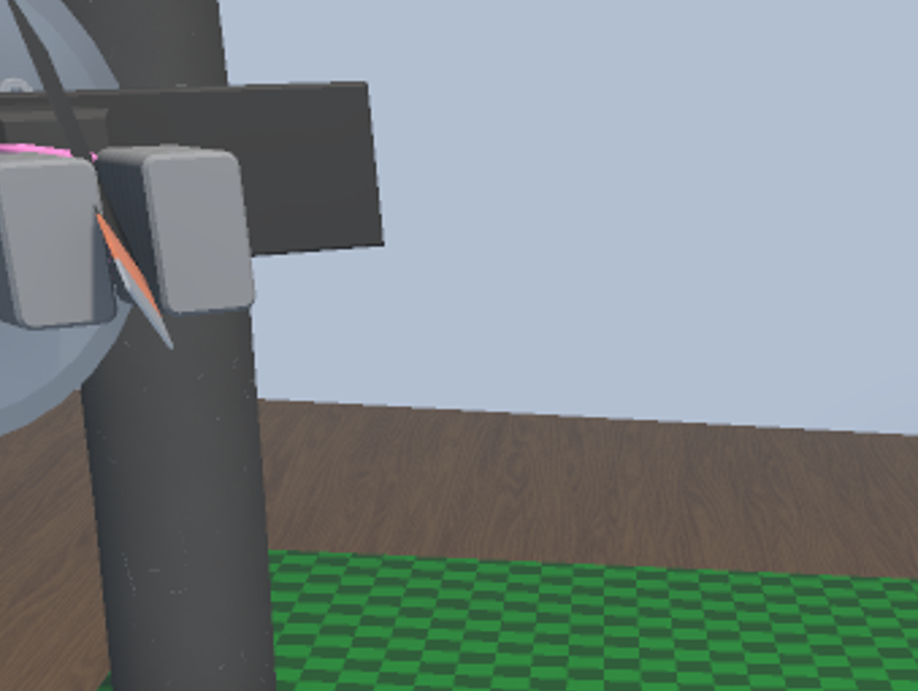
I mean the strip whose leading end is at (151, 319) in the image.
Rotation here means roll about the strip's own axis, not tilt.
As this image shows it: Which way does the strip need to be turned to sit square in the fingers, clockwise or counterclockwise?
Clockwise
